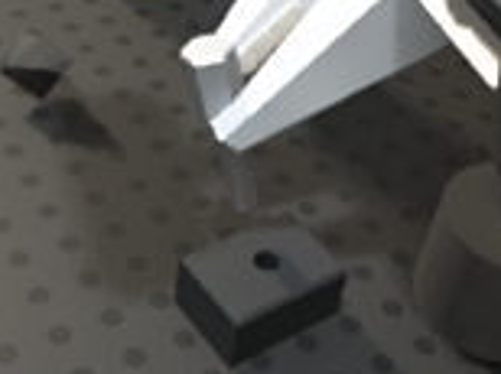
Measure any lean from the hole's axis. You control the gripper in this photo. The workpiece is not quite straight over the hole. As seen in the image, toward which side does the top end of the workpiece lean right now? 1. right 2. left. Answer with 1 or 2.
2
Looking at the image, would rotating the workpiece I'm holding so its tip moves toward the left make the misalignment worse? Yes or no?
No
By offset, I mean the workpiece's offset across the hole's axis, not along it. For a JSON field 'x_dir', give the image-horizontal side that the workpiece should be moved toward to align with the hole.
right
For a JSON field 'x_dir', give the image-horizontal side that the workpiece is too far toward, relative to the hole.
left
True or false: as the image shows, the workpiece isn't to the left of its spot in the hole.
False
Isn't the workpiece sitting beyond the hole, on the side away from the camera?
Yes
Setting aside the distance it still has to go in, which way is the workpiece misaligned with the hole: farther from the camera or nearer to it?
Farther
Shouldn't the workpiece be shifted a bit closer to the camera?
Yes
